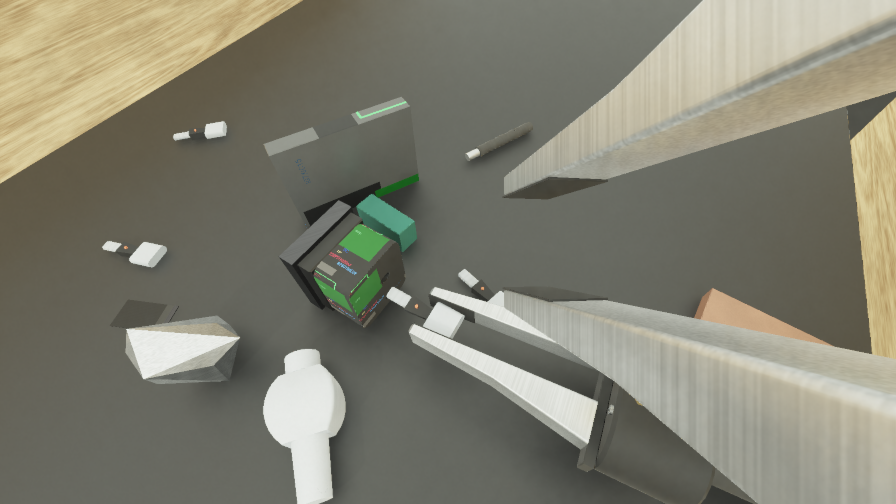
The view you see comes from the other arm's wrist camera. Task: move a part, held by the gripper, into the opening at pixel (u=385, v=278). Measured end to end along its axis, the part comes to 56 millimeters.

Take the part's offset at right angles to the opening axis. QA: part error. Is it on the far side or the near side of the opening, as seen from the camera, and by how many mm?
Near side, 6 mm

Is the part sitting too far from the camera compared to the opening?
No

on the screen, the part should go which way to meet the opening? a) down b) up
b

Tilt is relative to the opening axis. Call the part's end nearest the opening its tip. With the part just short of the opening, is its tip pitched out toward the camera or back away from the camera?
Back away from the camera

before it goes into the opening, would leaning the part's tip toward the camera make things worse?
no

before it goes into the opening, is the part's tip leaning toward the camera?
no
